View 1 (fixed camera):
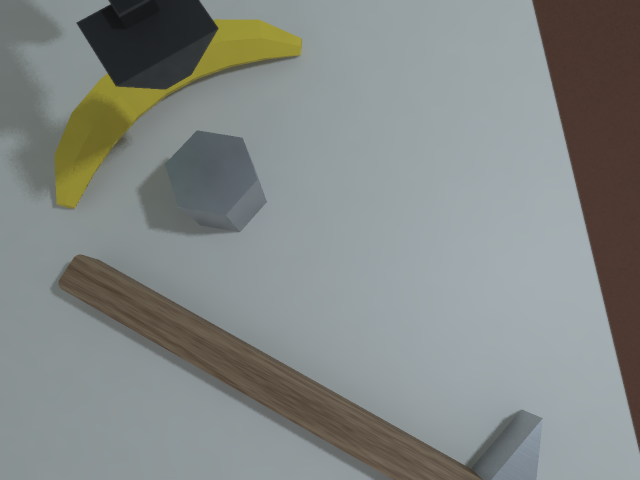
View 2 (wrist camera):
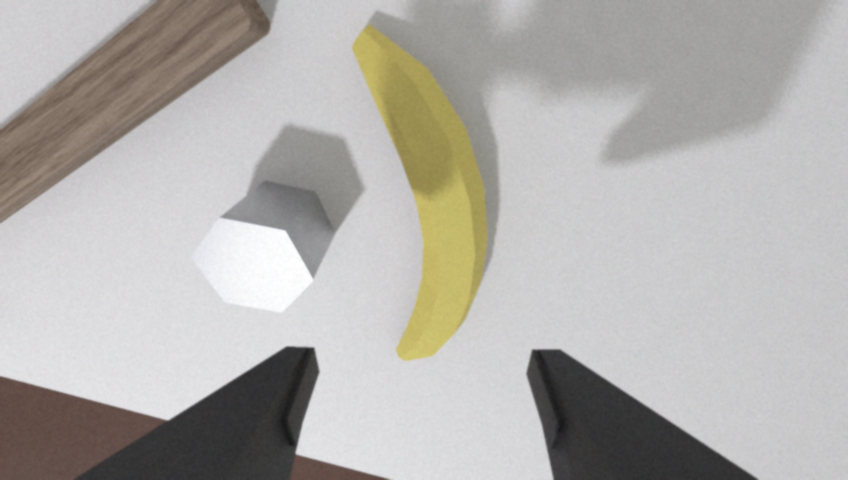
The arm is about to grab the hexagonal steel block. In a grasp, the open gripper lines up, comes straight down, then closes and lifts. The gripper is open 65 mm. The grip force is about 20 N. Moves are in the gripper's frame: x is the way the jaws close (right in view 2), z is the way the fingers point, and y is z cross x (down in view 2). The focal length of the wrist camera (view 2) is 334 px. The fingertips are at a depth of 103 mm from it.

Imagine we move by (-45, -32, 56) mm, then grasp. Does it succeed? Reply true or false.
false
